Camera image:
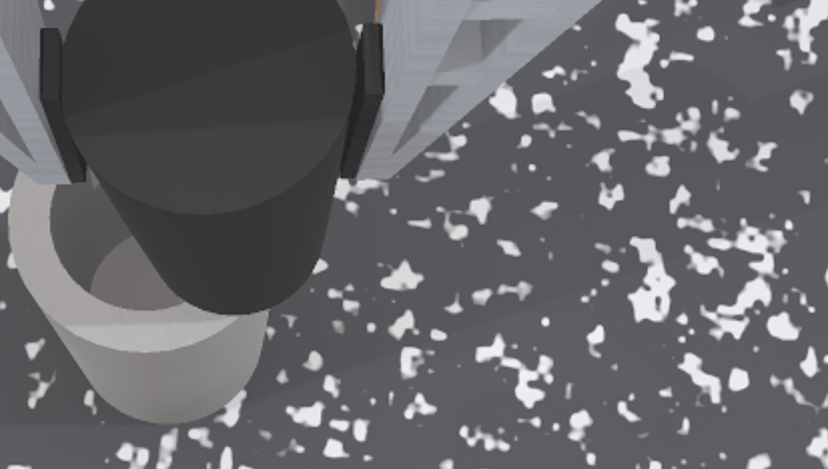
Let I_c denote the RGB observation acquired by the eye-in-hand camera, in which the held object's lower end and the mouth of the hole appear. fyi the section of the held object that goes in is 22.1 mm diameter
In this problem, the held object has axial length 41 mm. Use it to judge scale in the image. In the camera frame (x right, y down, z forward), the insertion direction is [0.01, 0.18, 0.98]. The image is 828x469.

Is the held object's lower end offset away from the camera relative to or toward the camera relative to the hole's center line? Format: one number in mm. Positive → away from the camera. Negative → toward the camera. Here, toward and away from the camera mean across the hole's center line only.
-3

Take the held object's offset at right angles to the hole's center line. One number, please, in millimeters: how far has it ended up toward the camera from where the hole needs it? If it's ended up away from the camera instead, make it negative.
+3 mm

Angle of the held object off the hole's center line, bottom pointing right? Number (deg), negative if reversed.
+4

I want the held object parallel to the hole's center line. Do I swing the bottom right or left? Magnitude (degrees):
left, 4 degrees
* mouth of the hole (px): (146, 216)
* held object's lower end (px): (235, 228)
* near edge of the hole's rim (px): (152, 310)
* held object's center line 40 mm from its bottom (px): (206, 76)
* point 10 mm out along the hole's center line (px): (140, 187)
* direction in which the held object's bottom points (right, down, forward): [0.08, 0.18, 0.98]
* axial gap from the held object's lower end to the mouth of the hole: 3 mm
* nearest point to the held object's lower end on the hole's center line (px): (144, 207)
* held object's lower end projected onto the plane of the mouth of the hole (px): (234, 237)
